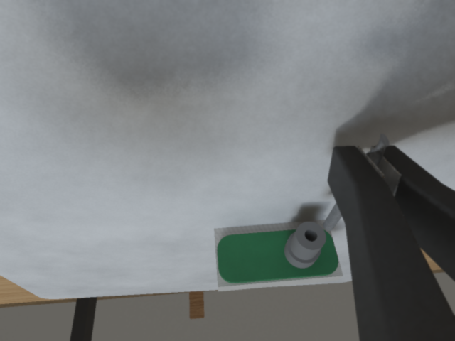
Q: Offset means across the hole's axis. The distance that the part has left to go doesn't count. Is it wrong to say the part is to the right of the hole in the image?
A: No
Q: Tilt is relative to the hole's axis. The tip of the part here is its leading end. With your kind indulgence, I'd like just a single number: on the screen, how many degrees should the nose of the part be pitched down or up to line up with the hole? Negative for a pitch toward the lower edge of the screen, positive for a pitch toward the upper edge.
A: +2°
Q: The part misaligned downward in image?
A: No
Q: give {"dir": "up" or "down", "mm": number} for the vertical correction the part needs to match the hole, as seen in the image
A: {"dir": "down", "mm": 1}
